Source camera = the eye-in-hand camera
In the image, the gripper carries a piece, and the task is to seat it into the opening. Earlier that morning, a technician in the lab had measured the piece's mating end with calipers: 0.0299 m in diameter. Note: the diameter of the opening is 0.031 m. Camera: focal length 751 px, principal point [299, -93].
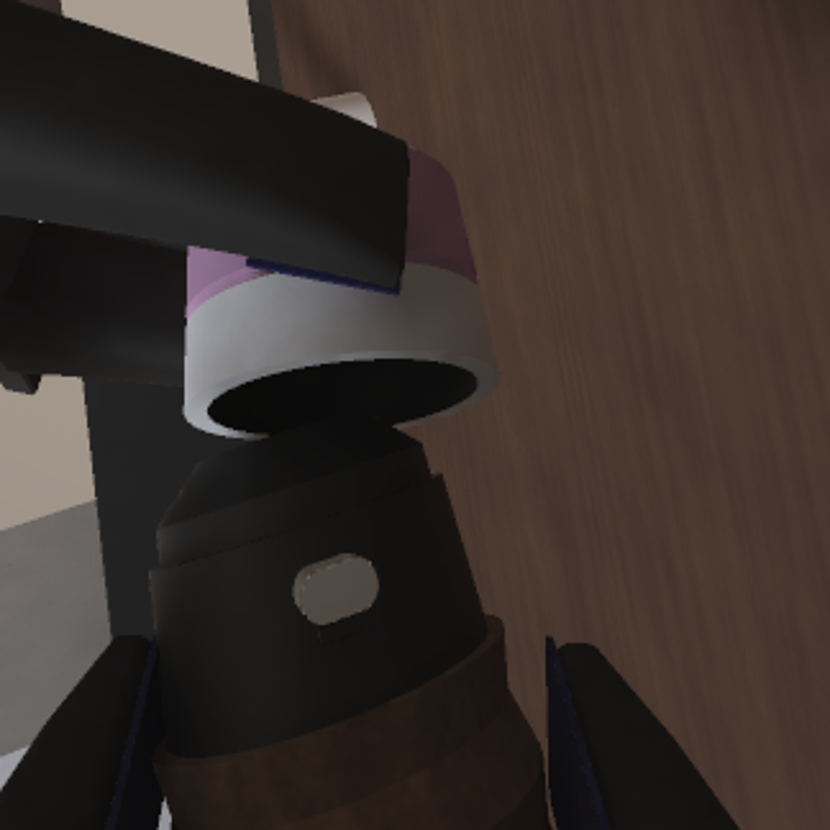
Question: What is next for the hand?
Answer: Tilt the piece's rear end 10° to the left and 9° nearer to the camera, pivoting on its tip. Shift the piece 7 mm to the right and 2 mm nearer to the camera. Then slide it straight in.
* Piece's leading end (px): [283, 436]
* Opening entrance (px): [343, 401]
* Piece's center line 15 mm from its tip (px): [318, 611]
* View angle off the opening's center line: 78°
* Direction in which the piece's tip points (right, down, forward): [-0.25, -0.77, 0.59]
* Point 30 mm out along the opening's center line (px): [386, 810]
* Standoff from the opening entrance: 2 mm
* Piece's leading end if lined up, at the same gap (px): [346, 425]
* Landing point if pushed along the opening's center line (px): [281, 412]
